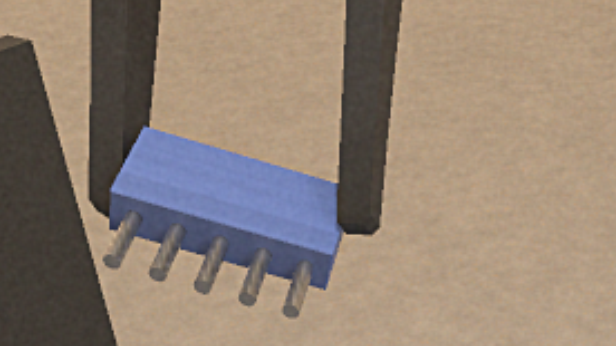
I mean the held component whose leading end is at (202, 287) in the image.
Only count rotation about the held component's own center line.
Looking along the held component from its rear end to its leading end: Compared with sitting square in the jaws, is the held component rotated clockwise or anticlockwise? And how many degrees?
anticlockwise, 16 degrees
